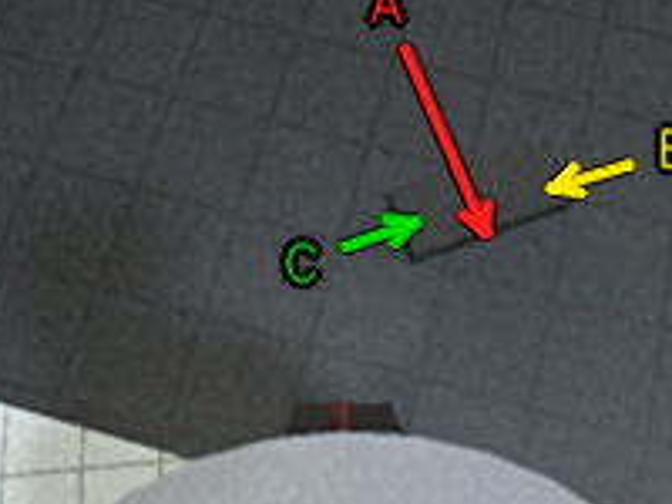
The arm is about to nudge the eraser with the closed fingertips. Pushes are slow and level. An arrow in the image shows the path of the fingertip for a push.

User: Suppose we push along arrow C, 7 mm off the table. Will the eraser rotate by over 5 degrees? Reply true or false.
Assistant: false
